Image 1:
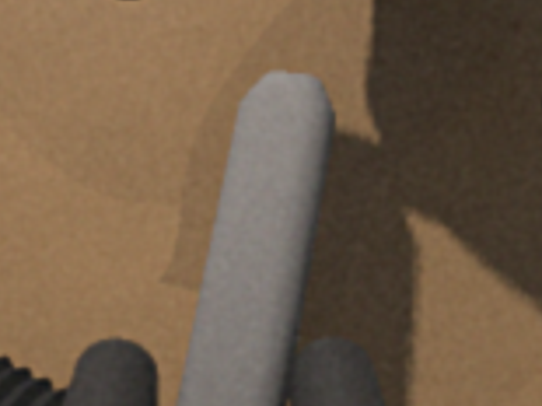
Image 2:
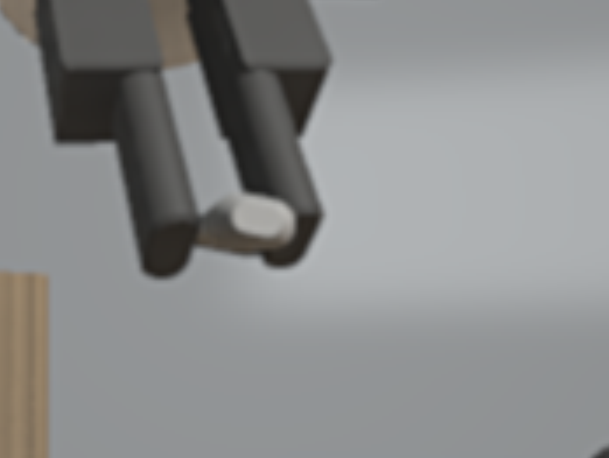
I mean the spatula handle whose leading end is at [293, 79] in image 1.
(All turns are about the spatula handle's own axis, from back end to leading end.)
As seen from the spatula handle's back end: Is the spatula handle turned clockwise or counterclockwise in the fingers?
Counterclockwise
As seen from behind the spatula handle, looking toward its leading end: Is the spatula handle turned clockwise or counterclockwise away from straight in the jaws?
Counterclockwise
